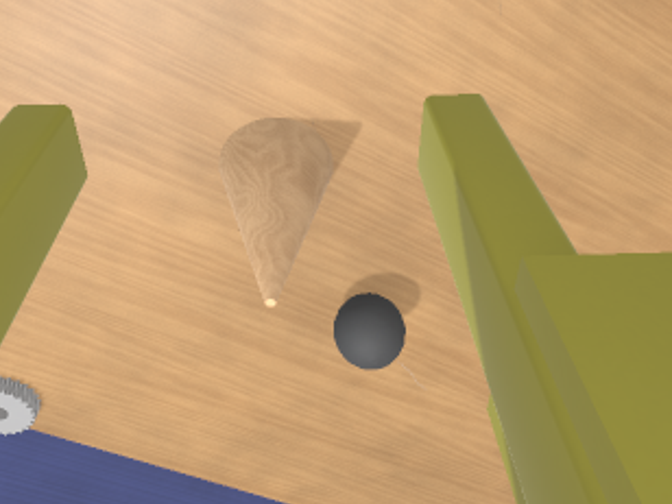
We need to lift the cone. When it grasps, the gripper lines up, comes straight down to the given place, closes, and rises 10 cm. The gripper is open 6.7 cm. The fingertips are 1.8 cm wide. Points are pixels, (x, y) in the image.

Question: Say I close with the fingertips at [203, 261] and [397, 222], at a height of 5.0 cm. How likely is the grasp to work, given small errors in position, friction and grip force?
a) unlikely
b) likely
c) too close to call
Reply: b
